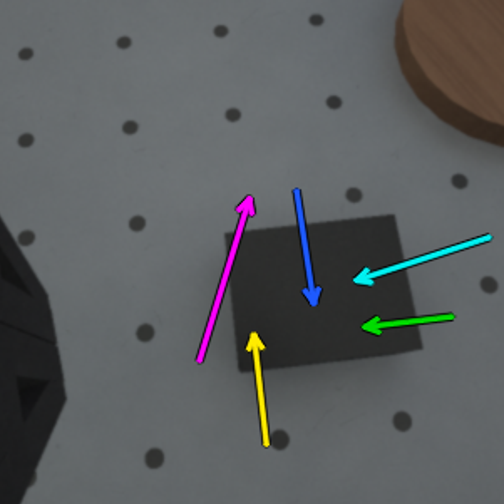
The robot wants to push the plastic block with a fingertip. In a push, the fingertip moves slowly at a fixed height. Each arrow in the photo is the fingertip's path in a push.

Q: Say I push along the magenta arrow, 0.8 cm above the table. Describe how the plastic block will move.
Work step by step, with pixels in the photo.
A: The push goes from [199, 360] to [249, 198].
In the photo, it goes mostly up.
The center of mass is at [315, 296].
The push's line passes left of the center of mass.
Pushing up, left of the center of mass, turns it clockwise.
Answer: It slides, and turns clockwise by about 20° (seen from above).
